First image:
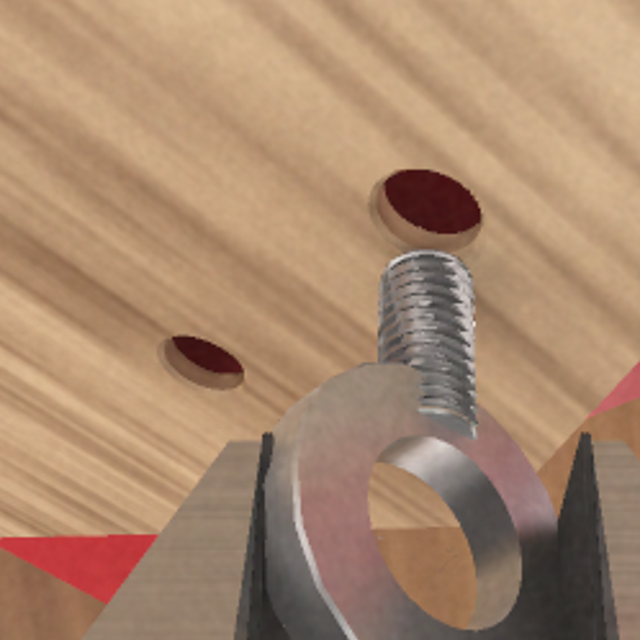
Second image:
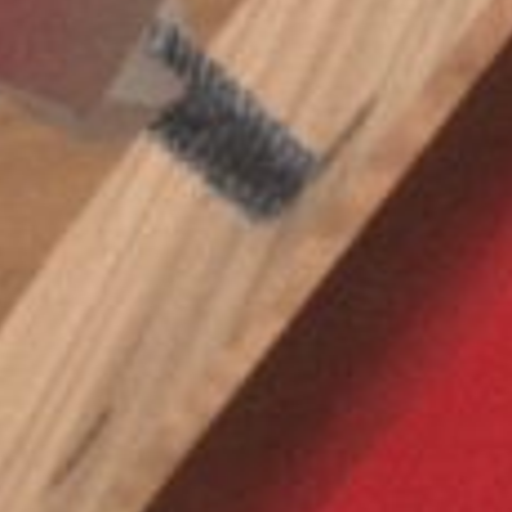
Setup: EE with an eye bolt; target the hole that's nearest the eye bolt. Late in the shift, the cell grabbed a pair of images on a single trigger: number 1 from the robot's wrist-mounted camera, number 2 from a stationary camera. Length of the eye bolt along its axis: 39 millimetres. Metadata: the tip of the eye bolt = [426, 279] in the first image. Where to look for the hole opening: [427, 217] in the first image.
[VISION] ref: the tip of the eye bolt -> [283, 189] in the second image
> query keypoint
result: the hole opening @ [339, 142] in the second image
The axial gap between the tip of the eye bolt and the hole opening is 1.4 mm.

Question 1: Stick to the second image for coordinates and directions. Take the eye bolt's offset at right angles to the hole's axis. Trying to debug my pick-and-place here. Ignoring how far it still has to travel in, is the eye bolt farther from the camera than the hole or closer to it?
Closer
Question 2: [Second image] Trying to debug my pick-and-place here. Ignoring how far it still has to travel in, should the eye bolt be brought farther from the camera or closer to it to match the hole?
Farther
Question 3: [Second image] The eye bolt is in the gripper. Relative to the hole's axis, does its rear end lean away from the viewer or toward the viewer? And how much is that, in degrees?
toward, 14.0 degrees
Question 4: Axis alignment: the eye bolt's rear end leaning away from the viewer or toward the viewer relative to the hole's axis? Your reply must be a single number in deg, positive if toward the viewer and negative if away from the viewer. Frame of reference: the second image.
+14.0
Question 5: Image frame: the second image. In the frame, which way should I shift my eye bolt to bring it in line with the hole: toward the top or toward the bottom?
top
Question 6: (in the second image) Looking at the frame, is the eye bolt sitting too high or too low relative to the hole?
Too low
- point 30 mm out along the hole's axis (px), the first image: [314, 533]
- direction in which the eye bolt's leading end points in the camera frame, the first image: [0.00, -0.85, 0.53]
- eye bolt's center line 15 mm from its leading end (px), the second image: [141, 65]
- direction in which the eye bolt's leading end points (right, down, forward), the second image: [0.71, 0.64, 0.30]
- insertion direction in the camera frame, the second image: [0.79, 0.61, 0.06]
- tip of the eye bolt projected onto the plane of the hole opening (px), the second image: [298, 200]
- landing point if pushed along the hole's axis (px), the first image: [430, 267]
